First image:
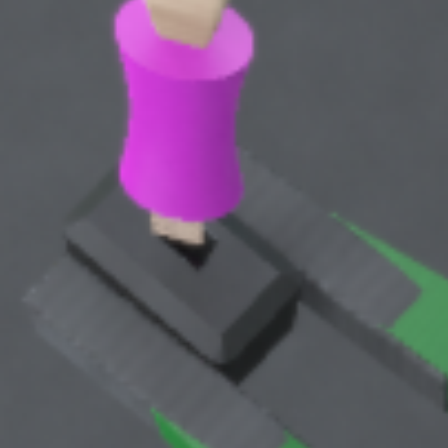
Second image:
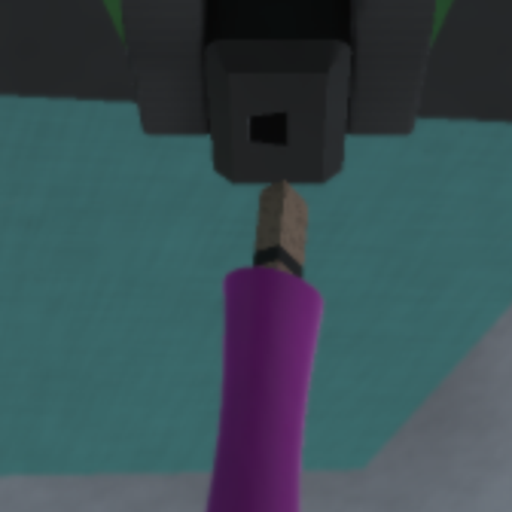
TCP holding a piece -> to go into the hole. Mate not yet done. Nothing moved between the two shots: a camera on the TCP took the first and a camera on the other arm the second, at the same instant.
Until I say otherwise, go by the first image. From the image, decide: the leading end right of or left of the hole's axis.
left
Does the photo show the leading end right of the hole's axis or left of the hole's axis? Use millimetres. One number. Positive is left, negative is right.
1.0
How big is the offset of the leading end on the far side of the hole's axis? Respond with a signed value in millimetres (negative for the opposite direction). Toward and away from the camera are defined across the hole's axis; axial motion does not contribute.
-1.1
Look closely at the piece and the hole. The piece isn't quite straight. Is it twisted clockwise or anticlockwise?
anticlockwise
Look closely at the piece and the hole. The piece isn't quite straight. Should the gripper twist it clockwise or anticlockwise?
clockwise
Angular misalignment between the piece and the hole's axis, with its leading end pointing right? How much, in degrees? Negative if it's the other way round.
-1
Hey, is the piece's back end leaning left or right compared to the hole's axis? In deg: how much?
right, 1°
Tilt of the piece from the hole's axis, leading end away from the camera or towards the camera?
towards
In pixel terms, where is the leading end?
(180, 227)
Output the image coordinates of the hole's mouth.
(190, 241)
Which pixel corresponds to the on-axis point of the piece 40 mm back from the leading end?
(184, 31)
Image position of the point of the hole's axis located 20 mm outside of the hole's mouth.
(190, 174)
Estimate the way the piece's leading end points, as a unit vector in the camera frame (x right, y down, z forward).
[-0.01, 0.41, 0.91]
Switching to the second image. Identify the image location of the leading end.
(283, 192)
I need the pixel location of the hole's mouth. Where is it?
(268, 130)
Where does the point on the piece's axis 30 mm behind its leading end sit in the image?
(256, 481)
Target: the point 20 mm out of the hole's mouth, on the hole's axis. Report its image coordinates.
(267, 305)
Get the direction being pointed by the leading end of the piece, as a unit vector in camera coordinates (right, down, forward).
[0.08, -0.92, 0.37]
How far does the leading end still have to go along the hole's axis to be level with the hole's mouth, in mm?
7.4 mm
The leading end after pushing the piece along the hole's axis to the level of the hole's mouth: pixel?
(283, 130)
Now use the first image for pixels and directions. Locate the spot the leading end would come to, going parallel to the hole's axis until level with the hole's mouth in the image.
(181, 251)
